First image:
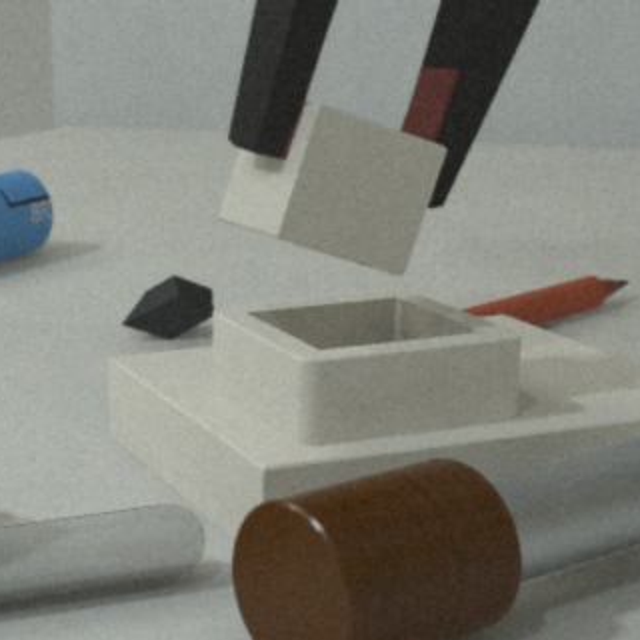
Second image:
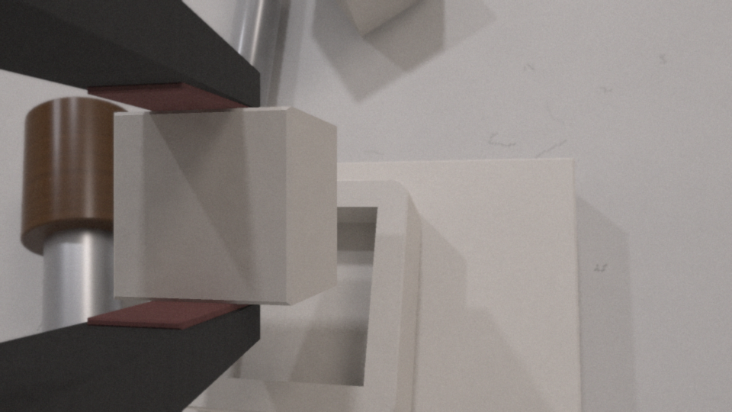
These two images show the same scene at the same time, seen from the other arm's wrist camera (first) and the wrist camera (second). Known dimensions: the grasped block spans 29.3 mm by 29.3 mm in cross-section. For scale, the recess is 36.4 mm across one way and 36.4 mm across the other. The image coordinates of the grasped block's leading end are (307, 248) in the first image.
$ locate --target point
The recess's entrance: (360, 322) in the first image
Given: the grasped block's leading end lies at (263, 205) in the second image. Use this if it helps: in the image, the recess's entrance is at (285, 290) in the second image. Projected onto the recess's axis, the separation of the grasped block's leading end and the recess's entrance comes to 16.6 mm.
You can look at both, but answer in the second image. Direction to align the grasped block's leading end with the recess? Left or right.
left

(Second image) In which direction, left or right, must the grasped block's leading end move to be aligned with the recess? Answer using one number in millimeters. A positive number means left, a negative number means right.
1.1

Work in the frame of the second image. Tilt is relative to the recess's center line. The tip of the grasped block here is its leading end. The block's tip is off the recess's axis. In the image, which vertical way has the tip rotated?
Up

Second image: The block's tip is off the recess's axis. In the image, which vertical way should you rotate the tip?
Down

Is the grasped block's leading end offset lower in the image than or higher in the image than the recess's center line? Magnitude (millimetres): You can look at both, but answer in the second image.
higher, 12.3 mm

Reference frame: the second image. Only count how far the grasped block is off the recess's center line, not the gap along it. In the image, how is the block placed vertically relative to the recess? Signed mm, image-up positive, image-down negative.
+12.3 mm
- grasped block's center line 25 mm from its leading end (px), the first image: (347, 127)
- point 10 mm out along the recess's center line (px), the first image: (361, 274)
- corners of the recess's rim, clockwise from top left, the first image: (245, 312), (396, 297), (484, 332), (319, 350)
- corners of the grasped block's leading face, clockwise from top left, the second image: (195, 133), (334, 130), (334, 281), (195, 278)
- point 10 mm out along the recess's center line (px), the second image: (267, 278)
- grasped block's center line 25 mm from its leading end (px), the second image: (202, 205)
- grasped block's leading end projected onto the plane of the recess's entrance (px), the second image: (292, 232)
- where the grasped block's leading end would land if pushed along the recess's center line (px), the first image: (306, 327)

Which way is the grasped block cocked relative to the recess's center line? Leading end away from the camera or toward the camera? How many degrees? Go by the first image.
toward, 11 degrees

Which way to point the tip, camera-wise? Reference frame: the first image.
Away from the camera.
